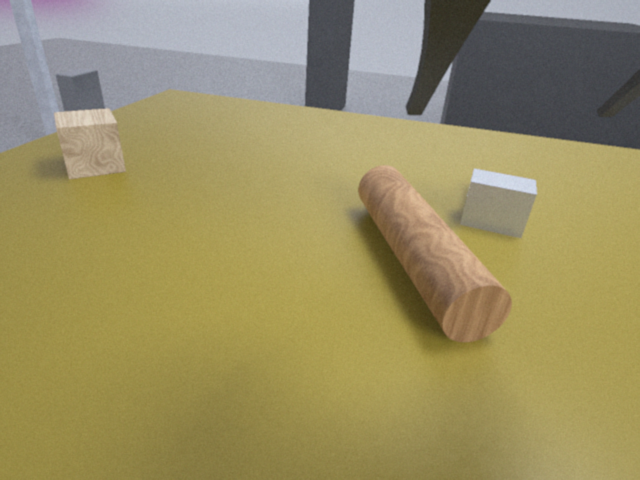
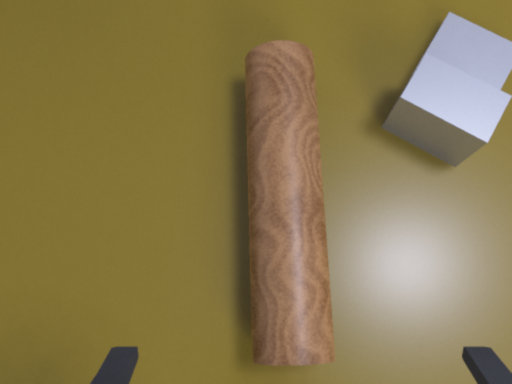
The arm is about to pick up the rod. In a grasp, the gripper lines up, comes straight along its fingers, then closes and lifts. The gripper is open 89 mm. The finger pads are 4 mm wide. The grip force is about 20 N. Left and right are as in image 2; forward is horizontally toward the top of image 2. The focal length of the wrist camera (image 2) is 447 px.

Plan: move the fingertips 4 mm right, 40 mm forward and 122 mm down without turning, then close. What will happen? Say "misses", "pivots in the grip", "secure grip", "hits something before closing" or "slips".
secure grip

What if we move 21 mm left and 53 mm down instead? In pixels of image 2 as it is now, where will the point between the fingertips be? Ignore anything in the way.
(235, 340)

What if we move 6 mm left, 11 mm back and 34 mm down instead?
(274, 377)
